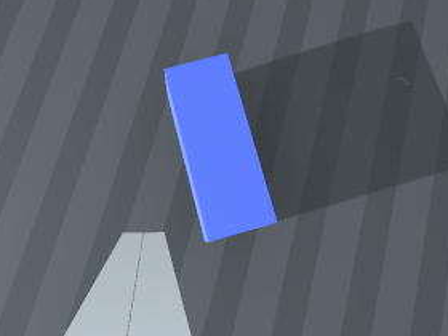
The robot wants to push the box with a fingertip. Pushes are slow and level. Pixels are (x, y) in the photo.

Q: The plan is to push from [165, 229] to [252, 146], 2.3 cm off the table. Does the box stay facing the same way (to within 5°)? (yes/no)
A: no
